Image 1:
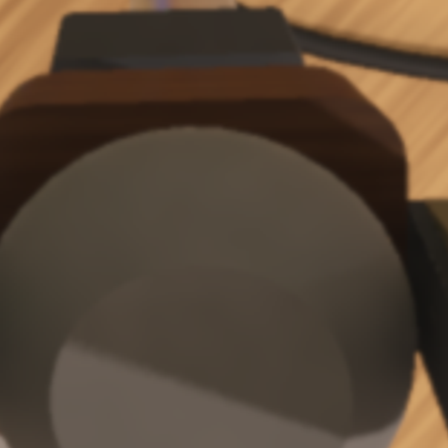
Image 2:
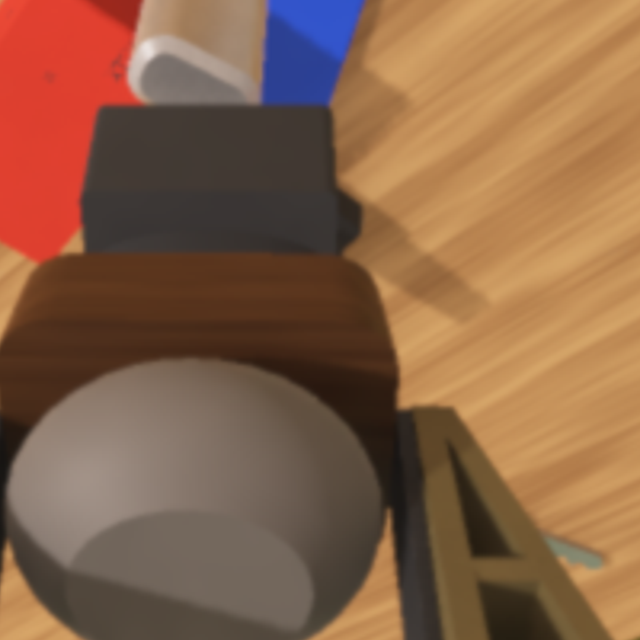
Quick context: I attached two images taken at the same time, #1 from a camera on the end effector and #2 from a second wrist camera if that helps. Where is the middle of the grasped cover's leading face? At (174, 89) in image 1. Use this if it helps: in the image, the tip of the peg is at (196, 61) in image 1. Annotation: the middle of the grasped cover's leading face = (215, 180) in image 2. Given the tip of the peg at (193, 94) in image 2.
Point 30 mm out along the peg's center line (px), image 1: (216, 149)
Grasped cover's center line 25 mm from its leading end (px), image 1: (181, 174)
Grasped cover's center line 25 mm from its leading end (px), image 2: (207, 312)
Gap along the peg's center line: 16.4 mm
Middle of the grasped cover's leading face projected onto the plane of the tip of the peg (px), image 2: (223, 109)
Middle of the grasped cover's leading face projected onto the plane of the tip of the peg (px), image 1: (167, 47)
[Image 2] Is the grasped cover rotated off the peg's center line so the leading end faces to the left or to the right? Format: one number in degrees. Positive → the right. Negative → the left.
-1
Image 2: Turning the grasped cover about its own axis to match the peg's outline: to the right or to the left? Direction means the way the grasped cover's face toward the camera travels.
Right
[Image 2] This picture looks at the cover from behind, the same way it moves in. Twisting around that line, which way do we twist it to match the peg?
Clockwise.
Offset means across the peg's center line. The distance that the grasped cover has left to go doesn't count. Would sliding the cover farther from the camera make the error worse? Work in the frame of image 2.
Yes
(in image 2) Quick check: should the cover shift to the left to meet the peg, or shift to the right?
It should shift to the left.
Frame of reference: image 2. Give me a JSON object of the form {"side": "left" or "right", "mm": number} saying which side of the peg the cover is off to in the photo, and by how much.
{"side": "right", "mm": 3.8}
